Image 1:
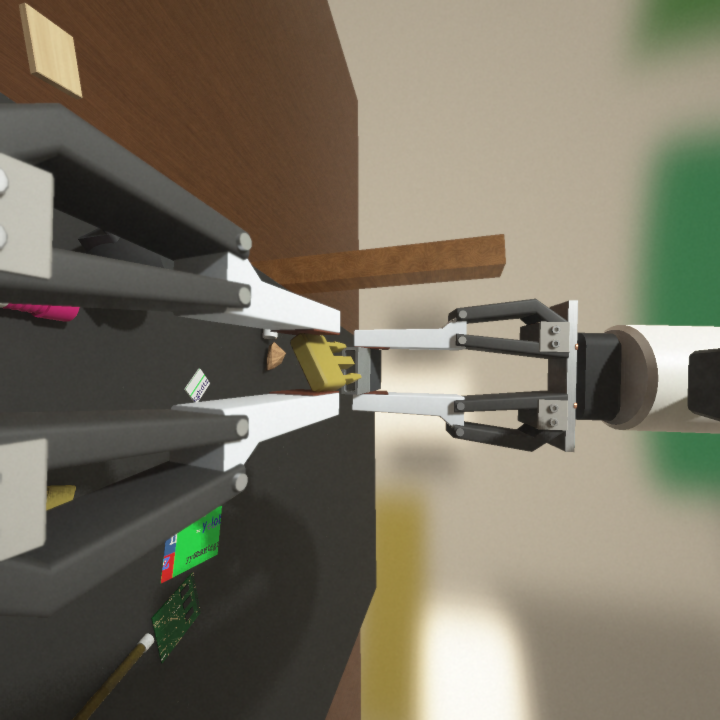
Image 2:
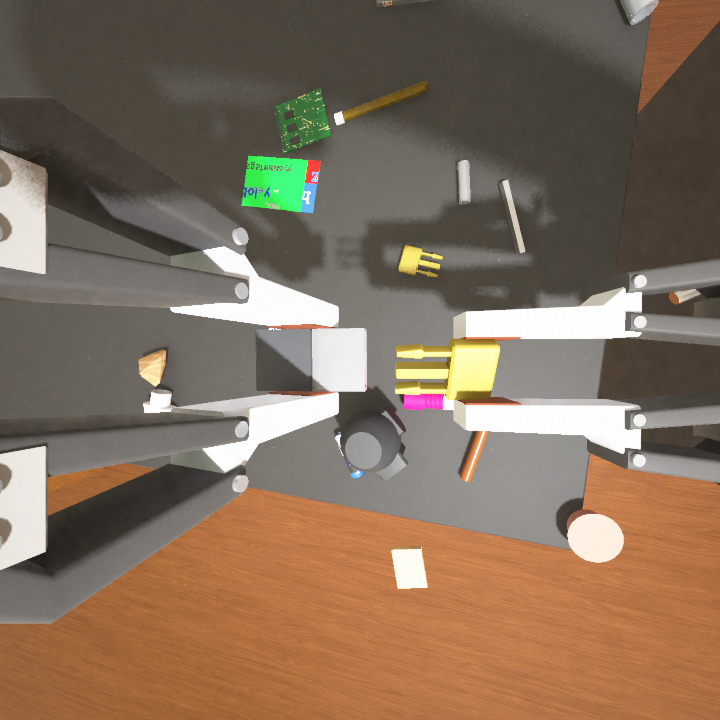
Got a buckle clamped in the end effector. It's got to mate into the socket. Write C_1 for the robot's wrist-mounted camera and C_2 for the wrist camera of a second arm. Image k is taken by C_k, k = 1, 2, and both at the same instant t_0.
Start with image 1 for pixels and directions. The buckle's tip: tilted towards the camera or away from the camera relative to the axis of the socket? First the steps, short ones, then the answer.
If it were straight, the buckle would be seen about 21° from end-on
It's seen about 26° from end-on
Its rear end leans 26 - 21 = 5° away from the camera, so its tip points towards the camera
Answer: Towards
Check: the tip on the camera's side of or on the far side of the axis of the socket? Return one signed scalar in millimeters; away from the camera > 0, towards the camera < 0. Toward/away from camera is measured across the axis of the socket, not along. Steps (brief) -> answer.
Image 1: tip at (349, 363), socket at (349, 370)
Image 2: tip at (395, 370), socket at (365, 359)
Let g be the gap along the axis, d the offset away from image 1's camera, and s the offset downward in image 1
s ≈ -4.1 mm
In image 1 it looks 0.2 mm out along the axis: 0.36 g + 0.93 d + 0.03 s = 0.2
In image 2 it looks 12.4 mm out along the axis: 0.99 g + 0.11 d - 0.01 s = 12.4
Solving: g = 13.0 mm, d = -4.7 mm
Answer: -4.7
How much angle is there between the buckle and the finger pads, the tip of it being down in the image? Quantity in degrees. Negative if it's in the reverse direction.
0
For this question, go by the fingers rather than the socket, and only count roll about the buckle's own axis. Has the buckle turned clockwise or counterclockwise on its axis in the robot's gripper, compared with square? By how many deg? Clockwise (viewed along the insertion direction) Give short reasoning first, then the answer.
Across its tip, its midline runs from (340, 346) to (357, 380)
Square in the fingers, that would run from (349, 343) to (348, 382)
So it's rolled about 30° counterclockwise
Answer: Counterclockwise, 30°
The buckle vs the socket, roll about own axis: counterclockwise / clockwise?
Counterclockwise
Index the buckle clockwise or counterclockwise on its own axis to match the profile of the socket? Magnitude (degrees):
Clockwise, 30°
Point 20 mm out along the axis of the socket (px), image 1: (335, 371)
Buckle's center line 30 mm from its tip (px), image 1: (318, 362)
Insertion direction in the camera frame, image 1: [0.33, 0.01, 0.94]
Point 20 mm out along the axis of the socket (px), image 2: (412, 359)
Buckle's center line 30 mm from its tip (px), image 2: (469, 370)
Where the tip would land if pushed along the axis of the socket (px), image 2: (364, 370)
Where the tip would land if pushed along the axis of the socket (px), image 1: (357, 363)
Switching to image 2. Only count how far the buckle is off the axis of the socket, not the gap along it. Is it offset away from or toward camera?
Toward
